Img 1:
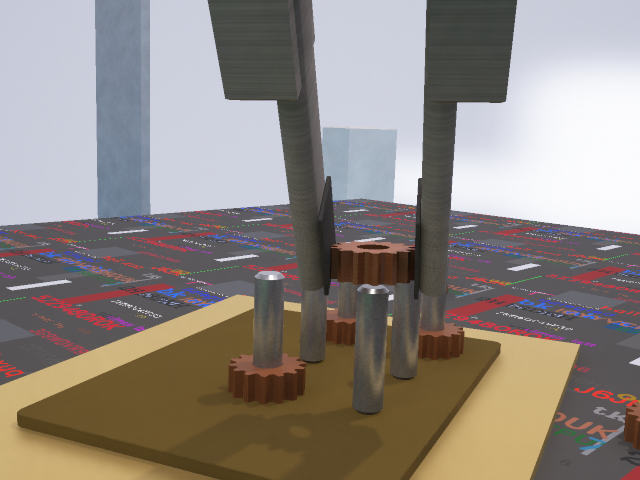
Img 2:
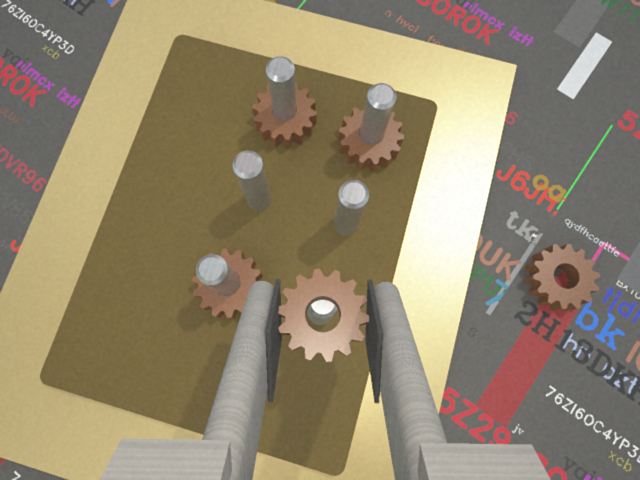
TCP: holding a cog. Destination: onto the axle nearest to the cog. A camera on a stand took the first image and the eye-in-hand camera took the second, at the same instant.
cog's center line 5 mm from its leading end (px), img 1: (372, 262)
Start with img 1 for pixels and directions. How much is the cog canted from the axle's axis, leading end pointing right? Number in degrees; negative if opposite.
1
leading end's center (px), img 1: (372, 277)
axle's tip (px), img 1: (373, 286)
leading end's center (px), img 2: (322, 317)
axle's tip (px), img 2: (322, 301)
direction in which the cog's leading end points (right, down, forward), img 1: [-0.02, 0.99, 0.14]
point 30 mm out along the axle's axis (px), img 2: (325, 290)
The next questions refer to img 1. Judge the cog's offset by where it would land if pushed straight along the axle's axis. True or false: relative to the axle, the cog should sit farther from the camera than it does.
True
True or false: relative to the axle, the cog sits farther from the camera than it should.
False
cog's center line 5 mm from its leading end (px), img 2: (322, 315)
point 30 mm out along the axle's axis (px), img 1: (377, 195)
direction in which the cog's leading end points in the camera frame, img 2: [0.02, 0.24, 0.97]
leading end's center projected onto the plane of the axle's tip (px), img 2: (322, 317)
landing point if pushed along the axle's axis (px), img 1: (371, 289)
